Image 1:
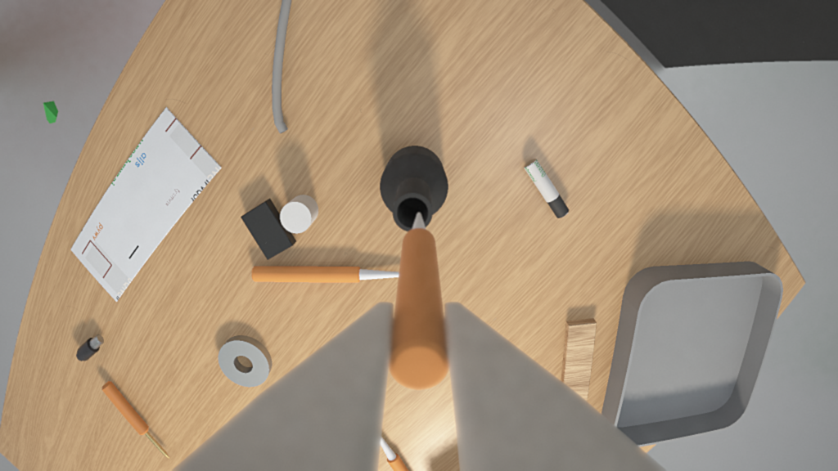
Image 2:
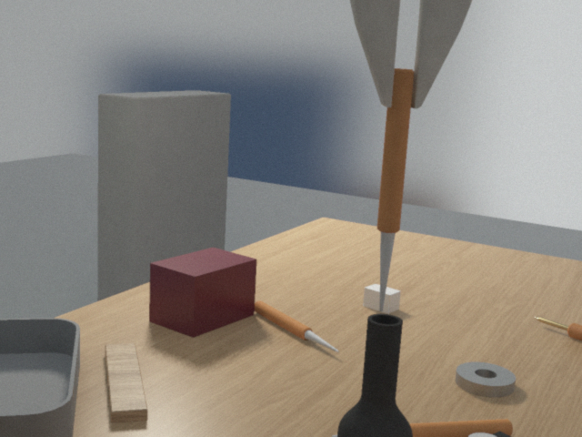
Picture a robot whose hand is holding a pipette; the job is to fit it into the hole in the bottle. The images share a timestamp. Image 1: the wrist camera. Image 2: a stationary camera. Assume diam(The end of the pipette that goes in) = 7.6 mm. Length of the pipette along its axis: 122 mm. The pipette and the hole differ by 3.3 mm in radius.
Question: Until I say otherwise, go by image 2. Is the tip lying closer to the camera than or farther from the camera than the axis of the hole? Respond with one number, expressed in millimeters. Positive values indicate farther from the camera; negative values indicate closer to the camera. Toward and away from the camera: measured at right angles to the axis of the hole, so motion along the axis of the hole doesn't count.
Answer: -1.6
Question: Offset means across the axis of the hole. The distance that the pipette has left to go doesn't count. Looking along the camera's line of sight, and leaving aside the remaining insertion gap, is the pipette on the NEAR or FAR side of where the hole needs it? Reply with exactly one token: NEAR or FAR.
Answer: NEAR
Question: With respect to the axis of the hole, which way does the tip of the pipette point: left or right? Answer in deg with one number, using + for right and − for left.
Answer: 0
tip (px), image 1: [419, 214]
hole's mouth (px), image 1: [412, 212]
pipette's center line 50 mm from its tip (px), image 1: [419, 250]
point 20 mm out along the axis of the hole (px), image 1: [411, 224]
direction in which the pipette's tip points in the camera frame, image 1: [0.00, -0.28, 0.96]
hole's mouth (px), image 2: [385, 319]
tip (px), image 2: [381, 310]
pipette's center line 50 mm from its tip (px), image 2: [389, 215]
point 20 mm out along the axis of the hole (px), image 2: [388, 282]
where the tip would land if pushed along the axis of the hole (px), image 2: [380, 320]
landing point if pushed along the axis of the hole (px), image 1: [419, 211]
